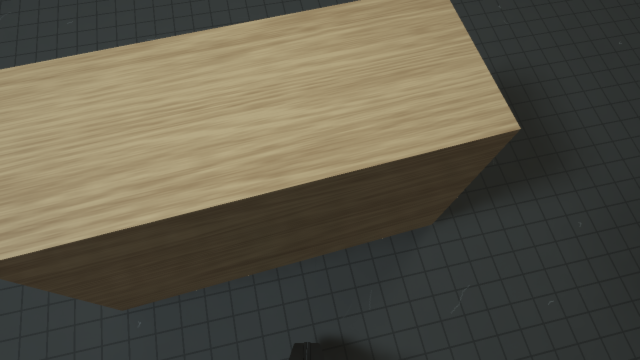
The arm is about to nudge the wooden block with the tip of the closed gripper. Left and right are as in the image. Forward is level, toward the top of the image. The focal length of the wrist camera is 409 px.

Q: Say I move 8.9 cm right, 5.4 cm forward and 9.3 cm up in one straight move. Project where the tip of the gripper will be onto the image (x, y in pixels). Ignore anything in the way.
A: (626, 132)

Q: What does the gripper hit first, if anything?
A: Nothing
